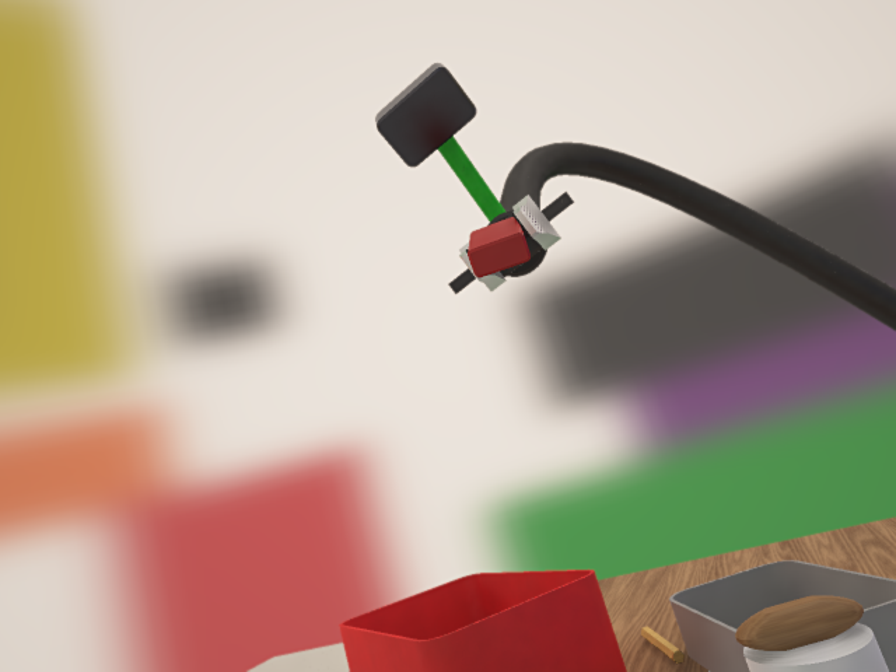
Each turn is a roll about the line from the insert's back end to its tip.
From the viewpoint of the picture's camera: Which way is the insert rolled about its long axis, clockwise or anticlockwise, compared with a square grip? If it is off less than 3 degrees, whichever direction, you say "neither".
clockwise
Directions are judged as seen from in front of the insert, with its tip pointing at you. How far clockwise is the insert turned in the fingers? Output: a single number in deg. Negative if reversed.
19
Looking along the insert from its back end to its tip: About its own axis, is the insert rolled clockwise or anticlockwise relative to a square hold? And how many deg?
19 degrees anticlockwise
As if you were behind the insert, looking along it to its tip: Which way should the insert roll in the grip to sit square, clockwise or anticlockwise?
clockwise
